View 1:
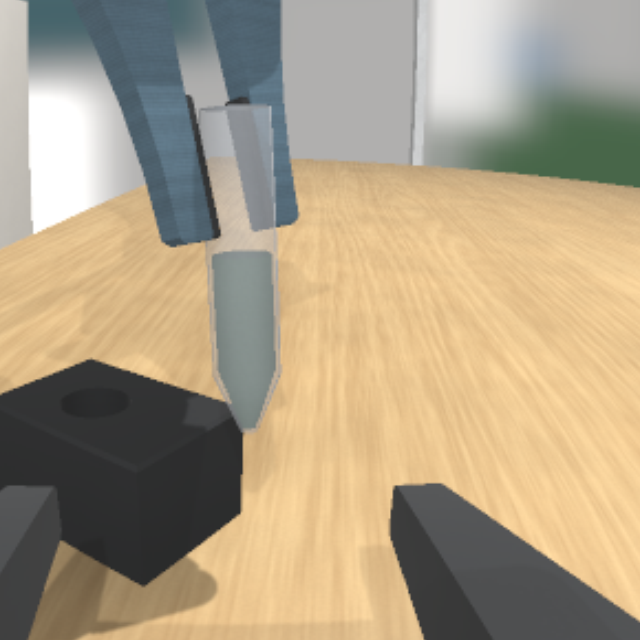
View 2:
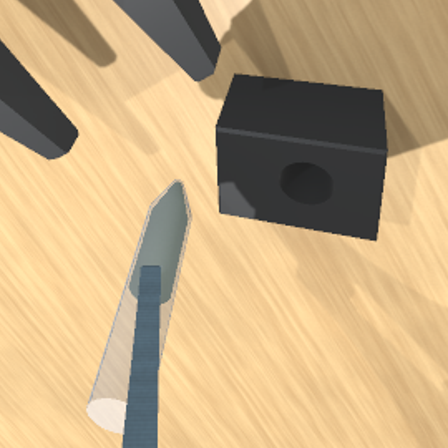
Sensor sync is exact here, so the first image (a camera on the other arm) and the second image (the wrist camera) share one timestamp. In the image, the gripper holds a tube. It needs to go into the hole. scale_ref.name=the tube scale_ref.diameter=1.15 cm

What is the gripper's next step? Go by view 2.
Swing the tube's tail end 6 deg left, pivoting on its tip. Move the tube 33.2 mm right and 10.6 mm towards the camera. Then push it straight in.
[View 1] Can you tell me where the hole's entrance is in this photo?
(95, 402)
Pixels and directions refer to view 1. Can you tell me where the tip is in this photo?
(249, 430)
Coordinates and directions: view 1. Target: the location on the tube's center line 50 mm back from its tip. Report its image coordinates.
(235, 134)
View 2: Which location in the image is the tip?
(178, 182)
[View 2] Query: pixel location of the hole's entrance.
(306, 183)
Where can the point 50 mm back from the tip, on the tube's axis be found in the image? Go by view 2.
(123, 389)
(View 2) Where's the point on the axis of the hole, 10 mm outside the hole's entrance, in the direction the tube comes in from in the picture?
(303, 214)
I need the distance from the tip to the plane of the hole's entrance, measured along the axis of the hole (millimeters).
3.1 mm
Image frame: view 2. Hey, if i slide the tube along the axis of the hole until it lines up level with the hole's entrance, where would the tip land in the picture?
(181, 174)
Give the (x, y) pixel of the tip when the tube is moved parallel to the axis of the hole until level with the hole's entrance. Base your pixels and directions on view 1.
(248, 446)
